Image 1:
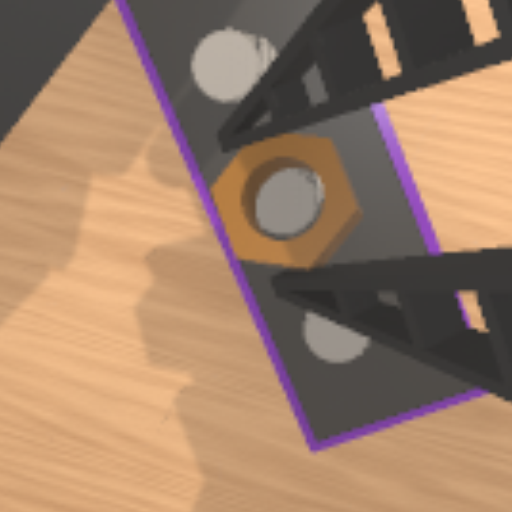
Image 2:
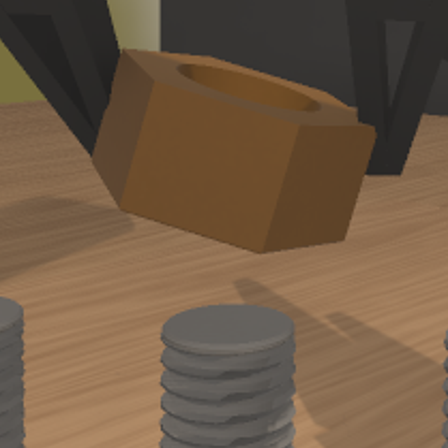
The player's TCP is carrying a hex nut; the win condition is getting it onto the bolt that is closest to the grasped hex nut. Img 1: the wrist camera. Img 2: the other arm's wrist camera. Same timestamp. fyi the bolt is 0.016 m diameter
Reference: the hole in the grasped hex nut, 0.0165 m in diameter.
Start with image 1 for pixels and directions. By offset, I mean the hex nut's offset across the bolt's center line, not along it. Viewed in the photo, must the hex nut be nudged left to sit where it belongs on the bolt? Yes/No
Yes
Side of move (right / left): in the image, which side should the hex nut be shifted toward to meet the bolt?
Left
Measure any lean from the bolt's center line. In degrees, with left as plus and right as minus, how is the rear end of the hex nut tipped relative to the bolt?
+5°
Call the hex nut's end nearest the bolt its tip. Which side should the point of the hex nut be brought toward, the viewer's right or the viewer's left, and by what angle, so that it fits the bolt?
The viewer's left, 5°
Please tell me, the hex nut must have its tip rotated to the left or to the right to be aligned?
To the left.
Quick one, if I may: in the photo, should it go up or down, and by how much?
Down, 1.0 mm
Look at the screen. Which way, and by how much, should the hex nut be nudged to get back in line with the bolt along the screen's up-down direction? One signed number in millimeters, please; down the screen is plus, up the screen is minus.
+1.0 mm
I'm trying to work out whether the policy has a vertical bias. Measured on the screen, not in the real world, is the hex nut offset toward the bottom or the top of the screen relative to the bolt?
Top
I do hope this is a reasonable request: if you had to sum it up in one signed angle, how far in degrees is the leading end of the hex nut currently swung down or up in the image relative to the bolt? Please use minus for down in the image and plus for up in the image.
-15°
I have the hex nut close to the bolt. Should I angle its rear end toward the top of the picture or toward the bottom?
Bottom
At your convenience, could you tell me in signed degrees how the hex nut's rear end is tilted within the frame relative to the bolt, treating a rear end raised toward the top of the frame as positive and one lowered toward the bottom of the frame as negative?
+15°
